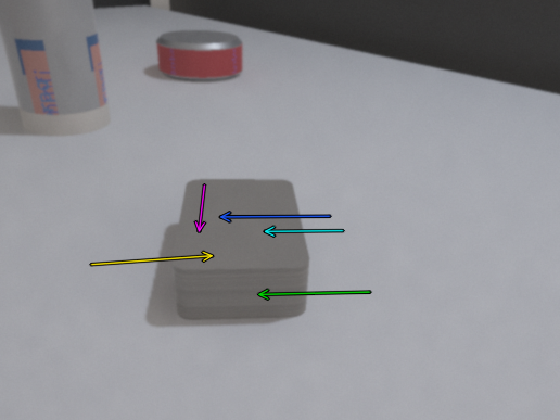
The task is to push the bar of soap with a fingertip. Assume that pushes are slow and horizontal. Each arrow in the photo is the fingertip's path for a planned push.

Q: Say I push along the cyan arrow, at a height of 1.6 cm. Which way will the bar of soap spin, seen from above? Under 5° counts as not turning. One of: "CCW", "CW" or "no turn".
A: no turn

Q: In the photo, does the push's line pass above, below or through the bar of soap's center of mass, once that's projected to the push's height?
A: Through it

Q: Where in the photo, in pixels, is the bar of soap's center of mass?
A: [241, 240]

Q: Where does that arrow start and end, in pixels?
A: From [342, 230] to [265, 231]
